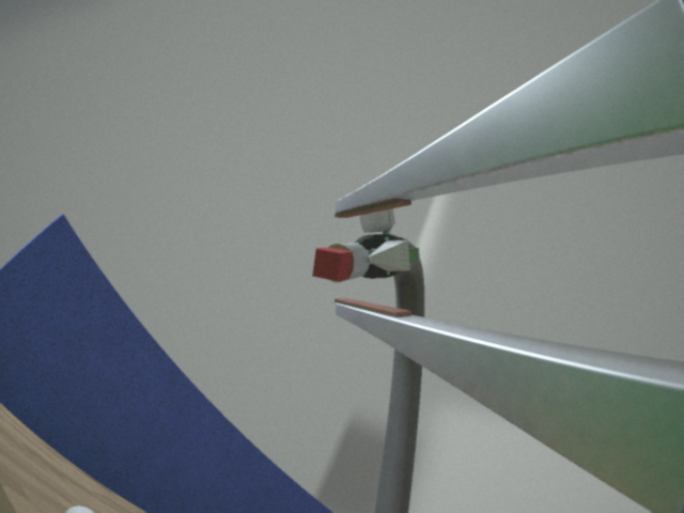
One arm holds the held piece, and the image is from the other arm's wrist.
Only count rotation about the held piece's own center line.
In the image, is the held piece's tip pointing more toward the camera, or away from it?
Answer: Toward

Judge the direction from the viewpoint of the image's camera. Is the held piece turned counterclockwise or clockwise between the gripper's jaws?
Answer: Clockwise
